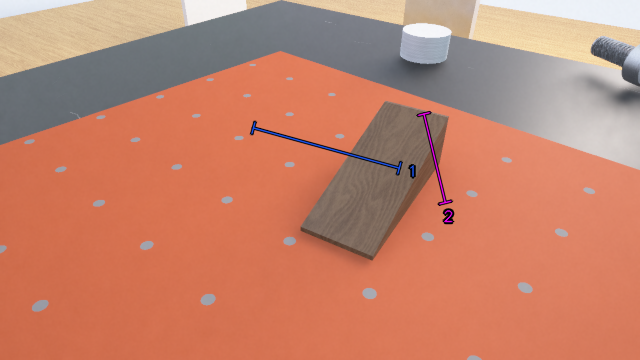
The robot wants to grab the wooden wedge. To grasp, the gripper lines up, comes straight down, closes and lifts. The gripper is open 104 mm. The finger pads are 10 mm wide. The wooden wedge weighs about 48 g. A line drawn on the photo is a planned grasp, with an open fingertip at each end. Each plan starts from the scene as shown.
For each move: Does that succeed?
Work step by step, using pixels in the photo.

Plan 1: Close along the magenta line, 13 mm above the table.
Open fingertips: (445, 202) and (423, 114)
Way in: clear.
The fingers overlap it by 22 mm from their tips.
They meet a corner or a slope.
That's too steep for friction to hold.
Answer: No

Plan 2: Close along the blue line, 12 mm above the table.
Open fingertips: (253, 127) and (399, 168)
Way in: a finger hits the wooden wedge at (411, 147).
Answer: No
